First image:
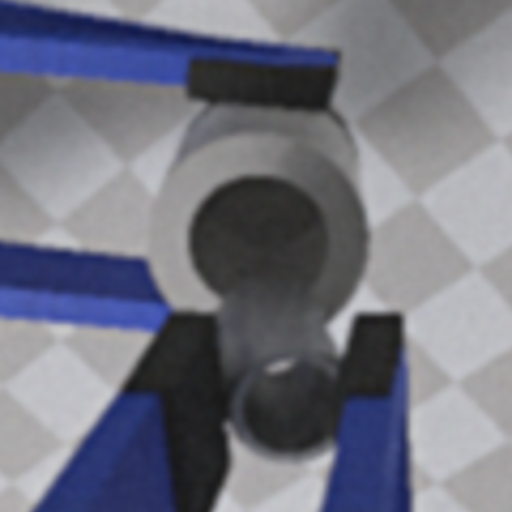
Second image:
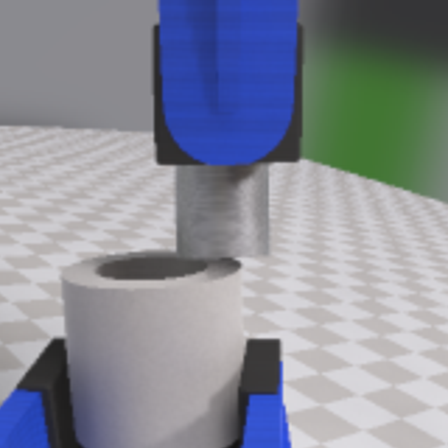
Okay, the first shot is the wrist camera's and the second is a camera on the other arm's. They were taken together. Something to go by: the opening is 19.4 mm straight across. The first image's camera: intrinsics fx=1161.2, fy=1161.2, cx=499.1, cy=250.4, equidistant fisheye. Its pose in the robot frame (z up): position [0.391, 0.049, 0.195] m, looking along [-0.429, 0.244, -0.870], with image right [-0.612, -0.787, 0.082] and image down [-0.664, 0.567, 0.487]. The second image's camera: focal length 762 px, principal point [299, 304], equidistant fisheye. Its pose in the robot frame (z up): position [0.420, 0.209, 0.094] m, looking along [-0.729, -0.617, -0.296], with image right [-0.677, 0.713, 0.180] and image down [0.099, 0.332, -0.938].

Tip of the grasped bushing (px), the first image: [266, 330]
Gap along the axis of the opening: 1.4 mm
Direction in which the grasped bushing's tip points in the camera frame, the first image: [-0.31, -0.32, 0.90]
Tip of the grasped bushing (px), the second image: [223, 256]
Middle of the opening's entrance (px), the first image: [258, 243]
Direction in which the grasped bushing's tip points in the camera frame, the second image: [0.02, 0.99, 0.10]
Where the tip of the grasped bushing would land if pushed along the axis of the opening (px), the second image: [223, 264]
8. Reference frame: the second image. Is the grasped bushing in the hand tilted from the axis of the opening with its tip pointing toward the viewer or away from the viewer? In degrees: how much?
9° toward
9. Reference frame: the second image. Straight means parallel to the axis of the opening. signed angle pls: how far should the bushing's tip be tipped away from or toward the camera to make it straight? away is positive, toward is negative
+9°
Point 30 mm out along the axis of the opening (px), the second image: [145, 86]
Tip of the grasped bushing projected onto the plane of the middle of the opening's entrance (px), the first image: [267, 326]
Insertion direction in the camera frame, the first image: [-0.15, -0.33, 0.93]
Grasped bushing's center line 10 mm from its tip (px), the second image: [222, 196]
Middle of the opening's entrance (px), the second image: [151, 267]
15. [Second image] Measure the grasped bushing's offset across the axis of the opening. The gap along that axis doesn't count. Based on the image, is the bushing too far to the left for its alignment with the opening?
No
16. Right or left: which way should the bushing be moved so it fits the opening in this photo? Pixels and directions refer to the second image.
left
